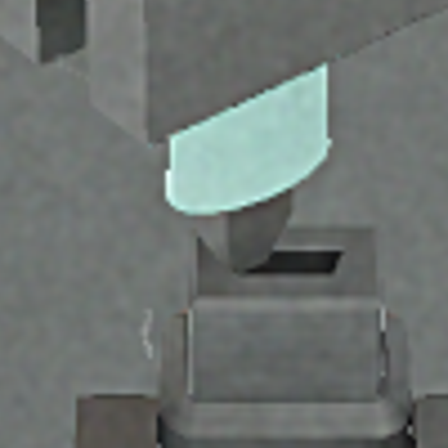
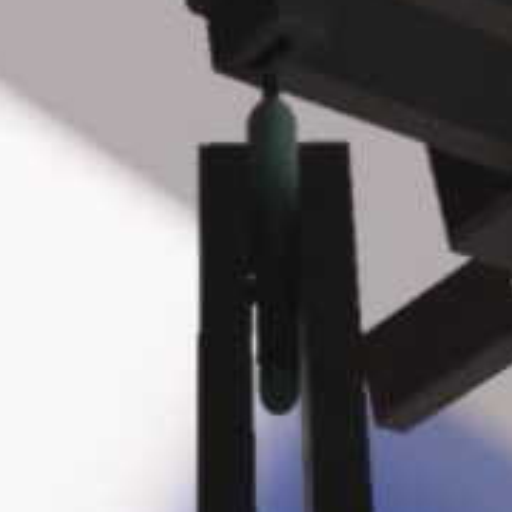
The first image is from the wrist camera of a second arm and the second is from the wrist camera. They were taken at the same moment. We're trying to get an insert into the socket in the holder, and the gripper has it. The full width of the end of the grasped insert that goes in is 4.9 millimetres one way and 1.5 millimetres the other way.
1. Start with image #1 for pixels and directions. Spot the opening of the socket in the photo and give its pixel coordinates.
(286,261)
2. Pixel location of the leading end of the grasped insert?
(248,264)
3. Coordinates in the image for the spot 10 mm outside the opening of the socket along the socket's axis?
(288,103)
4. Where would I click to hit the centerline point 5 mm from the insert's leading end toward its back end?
(249,177)
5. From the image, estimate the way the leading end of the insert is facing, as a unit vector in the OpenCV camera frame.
[0.00, 0.80, 0.61]
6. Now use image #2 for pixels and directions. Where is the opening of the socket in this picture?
(269,55)
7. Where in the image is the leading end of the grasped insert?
(270,81)
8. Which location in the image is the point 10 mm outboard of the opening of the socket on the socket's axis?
(285,155)
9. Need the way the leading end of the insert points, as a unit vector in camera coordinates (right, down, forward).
[-0.02, -0.70, 0.71]
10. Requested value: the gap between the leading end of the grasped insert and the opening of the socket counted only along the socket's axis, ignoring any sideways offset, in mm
1.1
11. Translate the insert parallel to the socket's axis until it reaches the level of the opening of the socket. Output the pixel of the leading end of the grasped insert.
(268,71)
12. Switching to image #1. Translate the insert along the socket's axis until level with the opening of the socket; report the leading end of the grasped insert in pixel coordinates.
(248,281)
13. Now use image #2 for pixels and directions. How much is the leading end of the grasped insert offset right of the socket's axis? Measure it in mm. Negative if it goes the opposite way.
-0.3
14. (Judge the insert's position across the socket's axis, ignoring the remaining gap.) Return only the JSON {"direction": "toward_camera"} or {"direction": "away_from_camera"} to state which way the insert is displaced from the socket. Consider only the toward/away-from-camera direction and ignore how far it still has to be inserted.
{"direction": "away_from_camera"}
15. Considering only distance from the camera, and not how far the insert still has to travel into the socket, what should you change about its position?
Move it closer to the camera
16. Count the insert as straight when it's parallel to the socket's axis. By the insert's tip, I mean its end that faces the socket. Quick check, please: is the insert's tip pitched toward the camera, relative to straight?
No
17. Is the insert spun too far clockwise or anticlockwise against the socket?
anticlockwise
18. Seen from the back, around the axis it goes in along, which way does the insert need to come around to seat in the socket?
Clockwise
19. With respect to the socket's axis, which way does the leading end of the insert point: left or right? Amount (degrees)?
5 degrees right
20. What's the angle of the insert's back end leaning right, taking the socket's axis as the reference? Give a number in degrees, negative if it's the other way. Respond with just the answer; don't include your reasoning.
-5
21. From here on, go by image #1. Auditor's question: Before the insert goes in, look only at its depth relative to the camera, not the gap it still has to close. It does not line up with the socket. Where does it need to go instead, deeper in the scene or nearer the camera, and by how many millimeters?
Deeper in the scene, 1.3 mm
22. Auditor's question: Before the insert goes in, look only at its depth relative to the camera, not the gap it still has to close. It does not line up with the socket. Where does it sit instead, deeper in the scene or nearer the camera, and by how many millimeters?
Nearer the camera, 1.3 mm
